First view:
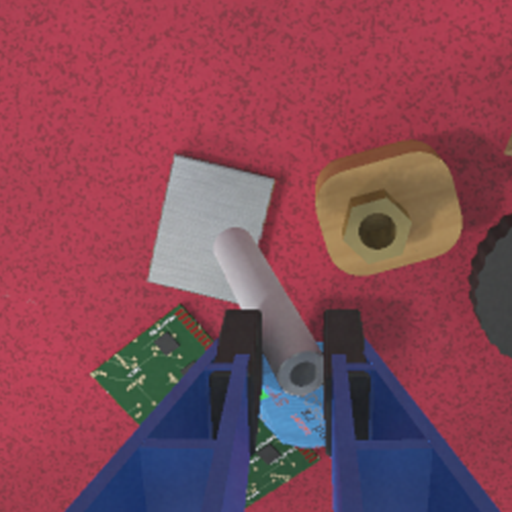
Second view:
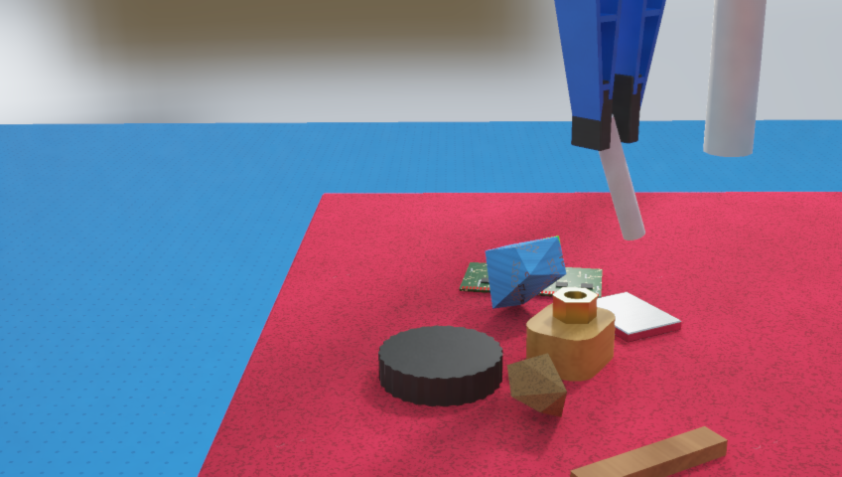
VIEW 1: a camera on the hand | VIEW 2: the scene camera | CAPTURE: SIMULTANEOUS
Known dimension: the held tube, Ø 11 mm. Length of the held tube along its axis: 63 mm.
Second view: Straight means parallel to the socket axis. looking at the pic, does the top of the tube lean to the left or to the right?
left

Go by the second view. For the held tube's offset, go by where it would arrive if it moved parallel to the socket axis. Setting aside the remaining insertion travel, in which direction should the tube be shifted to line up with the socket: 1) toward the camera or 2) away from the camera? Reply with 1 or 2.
1

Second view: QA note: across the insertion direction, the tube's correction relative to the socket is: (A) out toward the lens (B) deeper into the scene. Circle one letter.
A

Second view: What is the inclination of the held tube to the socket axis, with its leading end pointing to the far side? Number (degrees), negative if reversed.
9

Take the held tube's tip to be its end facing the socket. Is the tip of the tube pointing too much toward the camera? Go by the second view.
No

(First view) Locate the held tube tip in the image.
[233, 246]

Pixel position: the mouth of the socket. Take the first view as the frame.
[377, 231]

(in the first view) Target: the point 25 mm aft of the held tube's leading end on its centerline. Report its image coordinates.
[257, 289]

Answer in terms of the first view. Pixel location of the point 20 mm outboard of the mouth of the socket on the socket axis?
[383, 252]

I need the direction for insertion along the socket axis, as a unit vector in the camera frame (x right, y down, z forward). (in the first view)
[0.00, -0.35, 0.94]

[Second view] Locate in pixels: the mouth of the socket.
[575, 294]

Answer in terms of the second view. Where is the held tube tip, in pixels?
[634, 234]

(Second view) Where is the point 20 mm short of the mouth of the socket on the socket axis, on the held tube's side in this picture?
[577, 254]

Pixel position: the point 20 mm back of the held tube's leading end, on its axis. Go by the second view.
[624, 198]

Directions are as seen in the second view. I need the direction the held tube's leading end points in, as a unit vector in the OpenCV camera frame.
[0.33, 0.86, 0.39]

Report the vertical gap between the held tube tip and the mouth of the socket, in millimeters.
21.1 mm

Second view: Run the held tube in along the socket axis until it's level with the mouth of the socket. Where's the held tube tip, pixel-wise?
[631, 275]

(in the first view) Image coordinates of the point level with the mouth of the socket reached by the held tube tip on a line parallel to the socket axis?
[239, 224]

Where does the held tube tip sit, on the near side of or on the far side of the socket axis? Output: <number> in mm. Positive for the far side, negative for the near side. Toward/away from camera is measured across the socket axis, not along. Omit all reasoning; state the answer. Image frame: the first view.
-2.3

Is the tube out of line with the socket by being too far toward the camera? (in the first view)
Yes
